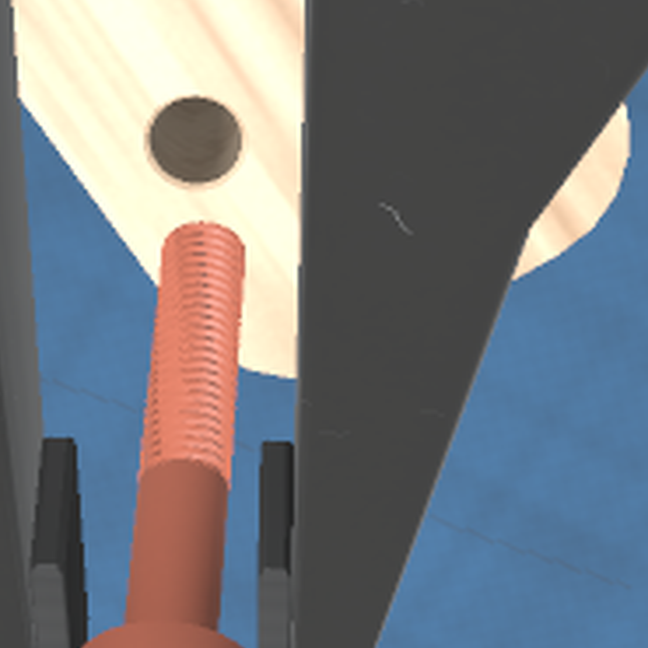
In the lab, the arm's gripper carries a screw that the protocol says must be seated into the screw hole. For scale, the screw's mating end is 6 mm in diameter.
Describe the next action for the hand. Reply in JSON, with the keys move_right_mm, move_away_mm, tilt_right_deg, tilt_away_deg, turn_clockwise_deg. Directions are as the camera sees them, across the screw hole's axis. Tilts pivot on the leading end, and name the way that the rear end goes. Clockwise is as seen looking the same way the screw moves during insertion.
{"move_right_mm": -1.3, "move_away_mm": -1.0, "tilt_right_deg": 0, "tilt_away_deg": -21, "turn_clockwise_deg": 0}
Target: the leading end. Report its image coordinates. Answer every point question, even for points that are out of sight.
x=204, y=249
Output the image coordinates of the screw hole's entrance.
x=195, y=142
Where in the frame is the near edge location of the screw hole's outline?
x=199, y=99
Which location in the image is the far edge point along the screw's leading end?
x=201, y=278
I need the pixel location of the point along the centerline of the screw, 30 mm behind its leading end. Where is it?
x=174, y=593
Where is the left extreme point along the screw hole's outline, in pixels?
x=149, y=138
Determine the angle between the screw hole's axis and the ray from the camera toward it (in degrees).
22 degrees
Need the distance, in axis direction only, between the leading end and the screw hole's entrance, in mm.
16.9 mm
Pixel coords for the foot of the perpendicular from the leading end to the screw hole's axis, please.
x=186, y=234
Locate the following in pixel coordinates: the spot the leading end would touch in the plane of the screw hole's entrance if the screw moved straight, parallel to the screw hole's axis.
x=211, y=156
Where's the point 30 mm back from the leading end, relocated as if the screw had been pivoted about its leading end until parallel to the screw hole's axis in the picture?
x=187, y=458
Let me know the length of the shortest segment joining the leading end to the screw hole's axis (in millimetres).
1.6 mm
